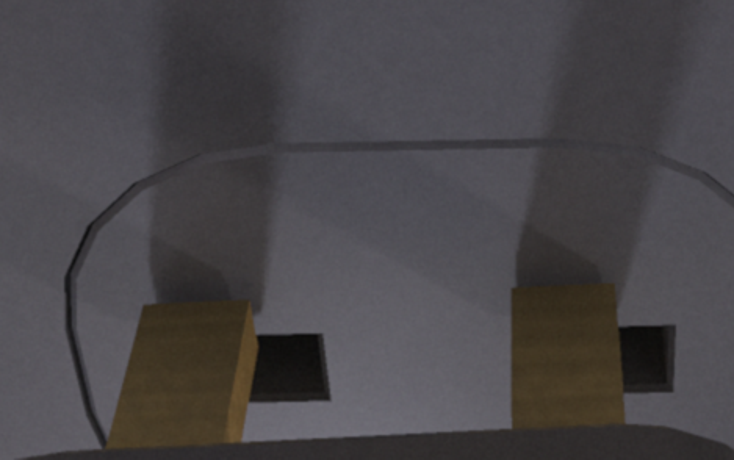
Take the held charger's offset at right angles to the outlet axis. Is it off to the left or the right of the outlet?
left
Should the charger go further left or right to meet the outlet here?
right
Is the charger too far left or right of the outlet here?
left
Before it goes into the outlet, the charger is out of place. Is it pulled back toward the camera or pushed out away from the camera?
Pulled back
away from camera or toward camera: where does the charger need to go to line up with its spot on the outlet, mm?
away from camera, 4.7 mm
